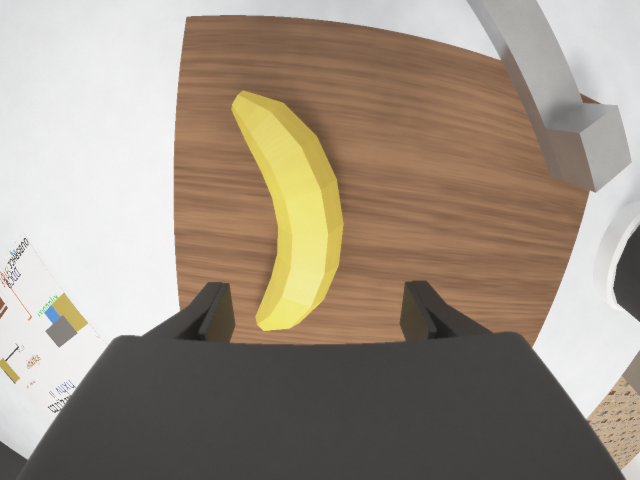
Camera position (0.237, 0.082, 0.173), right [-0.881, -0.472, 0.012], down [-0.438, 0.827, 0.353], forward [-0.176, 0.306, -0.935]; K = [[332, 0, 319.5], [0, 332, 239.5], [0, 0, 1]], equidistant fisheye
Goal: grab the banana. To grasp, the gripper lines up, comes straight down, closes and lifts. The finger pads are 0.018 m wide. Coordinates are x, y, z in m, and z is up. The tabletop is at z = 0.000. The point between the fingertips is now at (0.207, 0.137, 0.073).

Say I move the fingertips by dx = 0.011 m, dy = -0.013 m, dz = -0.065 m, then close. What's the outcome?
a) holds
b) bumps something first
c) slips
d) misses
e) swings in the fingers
a
